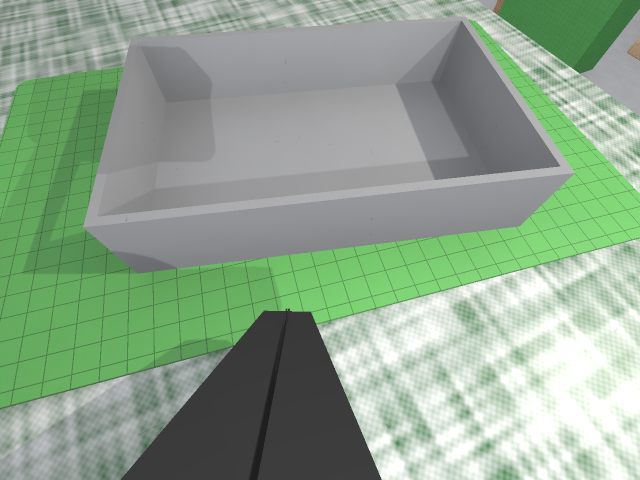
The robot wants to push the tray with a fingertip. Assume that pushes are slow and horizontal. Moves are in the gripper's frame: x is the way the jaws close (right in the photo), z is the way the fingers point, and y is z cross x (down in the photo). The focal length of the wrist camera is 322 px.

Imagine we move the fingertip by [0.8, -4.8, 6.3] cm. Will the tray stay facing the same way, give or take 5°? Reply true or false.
true

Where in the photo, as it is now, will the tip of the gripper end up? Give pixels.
[315, 154]

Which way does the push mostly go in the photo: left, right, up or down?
up

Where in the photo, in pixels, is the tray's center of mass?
[320, 140]
